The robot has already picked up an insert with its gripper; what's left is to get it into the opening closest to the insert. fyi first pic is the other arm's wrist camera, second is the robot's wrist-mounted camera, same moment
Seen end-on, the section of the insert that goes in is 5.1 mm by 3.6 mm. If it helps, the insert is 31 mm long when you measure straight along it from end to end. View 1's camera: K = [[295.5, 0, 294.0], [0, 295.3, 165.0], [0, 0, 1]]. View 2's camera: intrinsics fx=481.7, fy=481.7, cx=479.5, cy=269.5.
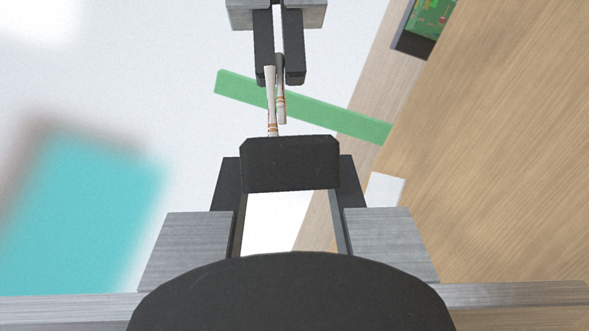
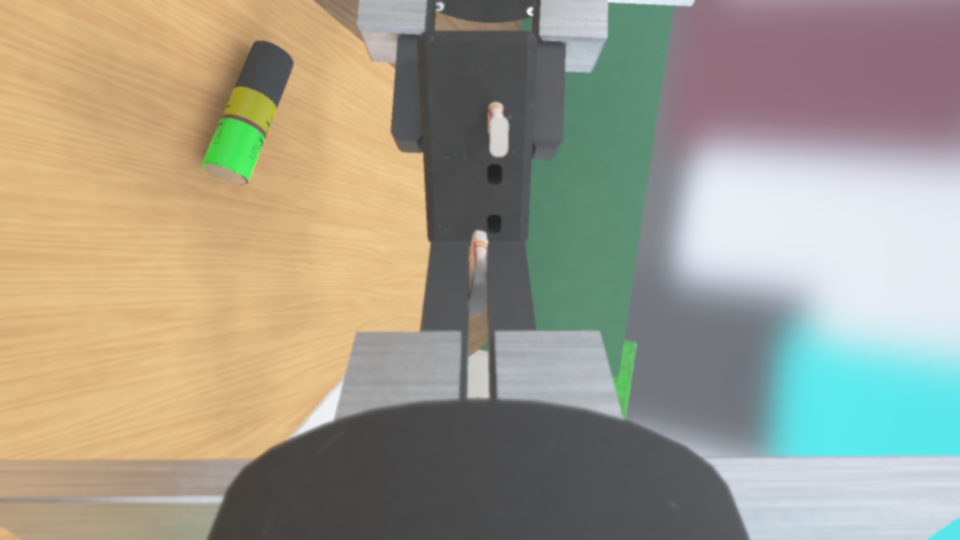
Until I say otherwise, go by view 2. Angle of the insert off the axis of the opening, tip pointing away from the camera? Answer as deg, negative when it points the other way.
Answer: -3.1
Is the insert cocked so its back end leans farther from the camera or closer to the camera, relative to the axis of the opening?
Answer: farther
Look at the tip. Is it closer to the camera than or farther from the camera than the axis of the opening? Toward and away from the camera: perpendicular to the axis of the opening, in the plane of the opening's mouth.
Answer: farther
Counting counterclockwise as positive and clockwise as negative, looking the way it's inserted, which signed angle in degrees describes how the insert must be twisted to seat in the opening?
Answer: 12.3°
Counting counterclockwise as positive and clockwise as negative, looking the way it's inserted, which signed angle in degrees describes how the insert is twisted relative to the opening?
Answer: -12.3°
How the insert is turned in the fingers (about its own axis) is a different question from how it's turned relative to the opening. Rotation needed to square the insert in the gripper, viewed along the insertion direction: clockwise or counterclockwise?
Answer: Counterclockwise
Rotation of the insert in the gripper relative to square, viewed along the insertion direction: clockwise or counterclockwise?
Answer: Clockwise
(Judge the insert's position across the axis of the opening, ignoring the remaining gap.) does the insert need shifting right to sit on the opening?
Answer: yes
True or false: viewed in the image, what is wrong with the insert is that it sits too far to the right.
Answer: False
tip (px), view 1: (282, 124)
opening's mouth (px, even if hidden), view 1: (273, 136)
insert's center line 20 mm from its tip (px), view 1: (280, 79)
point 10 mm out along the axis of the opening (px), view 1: (272, 113)
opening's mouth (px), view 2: (494, 224)
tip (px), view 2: (478, 238)
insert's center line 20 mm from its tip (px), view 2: (478, 274)
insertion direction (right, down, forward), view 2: [0.00, -0.44, 0.90]
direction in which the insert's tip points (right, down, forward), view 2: [0.00, -0.49, 0.87]
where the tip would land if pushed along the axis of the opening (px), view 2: (478, 231)
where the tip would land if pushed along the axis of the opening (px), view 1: (283, 135)
